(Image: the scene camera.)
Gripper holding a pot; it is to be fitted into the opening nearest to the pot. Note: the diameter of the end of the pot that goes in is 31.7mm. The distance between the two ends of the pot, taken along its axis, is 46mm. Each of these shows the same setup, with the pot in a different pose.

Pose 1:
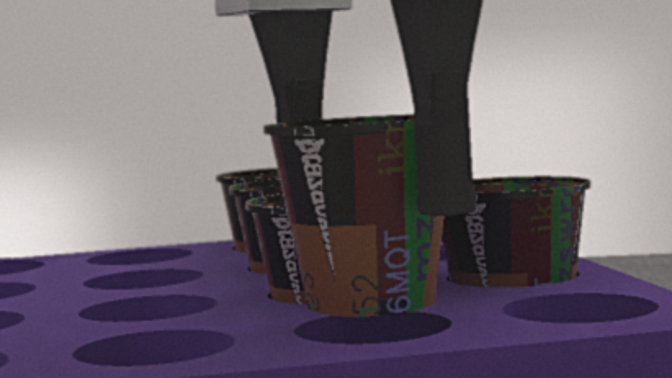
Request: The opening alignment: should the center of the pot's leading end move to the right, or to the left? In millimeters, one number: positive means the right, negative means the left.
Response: 0.0

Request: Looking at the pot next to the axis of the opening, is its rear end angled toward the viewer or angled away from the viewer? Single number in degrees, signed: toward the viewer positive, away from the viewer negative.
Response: 0
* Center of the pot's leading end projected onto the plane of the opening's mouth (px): (372, 326)

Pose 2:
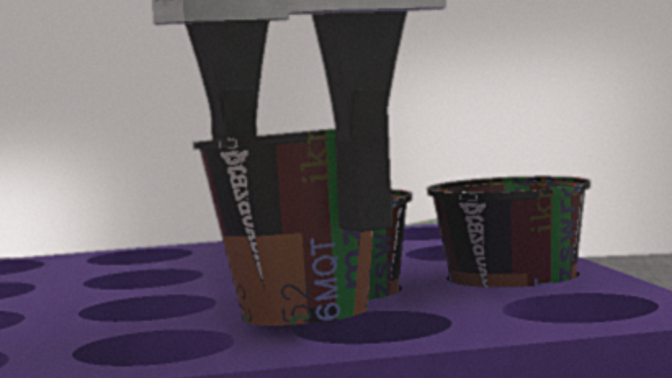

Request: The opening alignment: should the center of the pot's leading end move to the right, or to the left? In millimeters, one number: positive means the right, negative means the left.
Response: 16.7

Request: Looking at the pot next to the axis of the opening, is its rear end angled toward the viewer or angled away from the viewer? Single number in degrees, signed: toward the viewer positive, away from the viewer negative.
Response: -2
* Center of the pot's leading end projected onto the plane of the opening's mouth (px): (306, 327)

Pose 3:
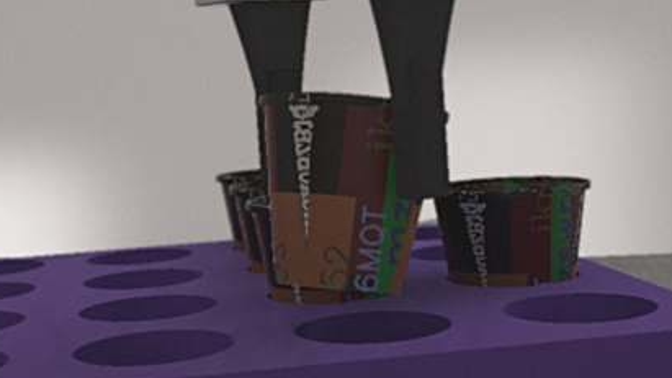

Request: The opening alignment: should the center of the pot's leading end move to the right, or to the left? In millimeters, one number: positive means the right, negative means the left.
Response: 8.2

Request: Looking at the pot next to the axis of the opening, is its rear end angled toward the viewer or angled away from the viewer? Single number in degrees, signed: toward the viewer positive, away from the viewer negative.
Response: -9
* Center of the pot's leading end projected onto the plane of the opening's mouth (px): (340, 327)

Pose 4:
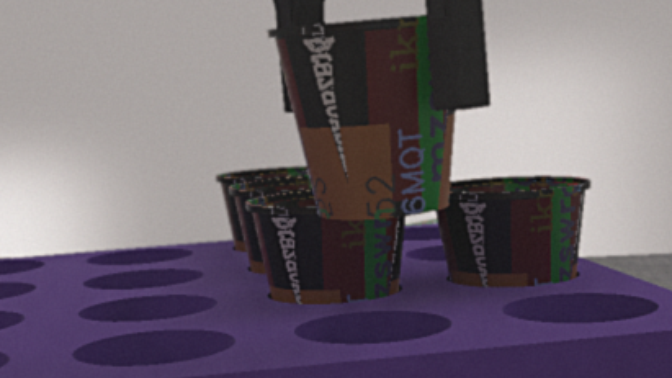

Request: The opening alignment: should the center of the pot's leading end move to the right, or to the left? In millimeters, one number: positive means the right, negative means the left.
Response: -4.3

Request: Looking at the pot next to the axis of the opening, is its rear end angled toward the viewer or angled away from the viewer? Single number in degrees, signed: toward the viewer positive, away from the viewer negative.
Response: 1
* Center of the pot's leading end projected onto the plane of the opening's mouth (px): (390, 330)

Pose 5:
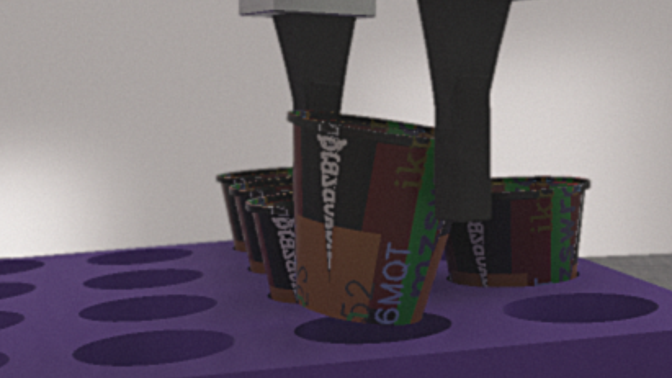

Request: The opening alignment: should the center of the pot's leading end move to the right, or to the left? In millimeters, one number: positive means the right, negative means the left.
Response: 3.1

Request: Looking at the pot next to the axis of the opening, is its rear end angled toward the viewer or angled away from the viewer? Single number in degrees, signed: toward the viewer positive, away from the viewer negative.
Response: 2
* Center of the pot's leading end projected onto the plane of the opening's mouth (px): (360, 327)

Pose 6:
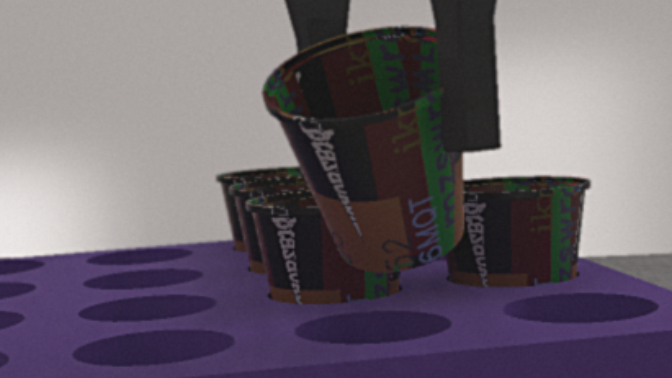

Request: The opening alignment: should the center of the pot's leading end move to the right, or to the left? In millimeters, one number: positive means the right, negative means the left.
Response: -8.3

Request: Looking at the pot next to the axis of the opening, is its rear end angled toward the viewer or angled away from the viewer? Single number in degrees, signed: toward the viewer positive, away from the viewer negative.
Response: 24
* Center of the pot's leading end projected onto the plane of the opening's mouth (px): (405, 325)

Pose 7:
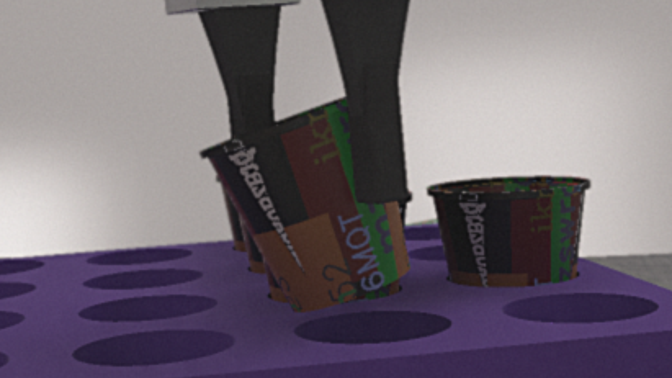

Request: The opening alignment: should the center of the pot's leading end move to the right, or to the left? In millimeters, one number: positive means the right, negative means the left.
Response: 4.8
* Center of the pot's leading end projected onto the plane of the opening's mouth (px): (353, 322)
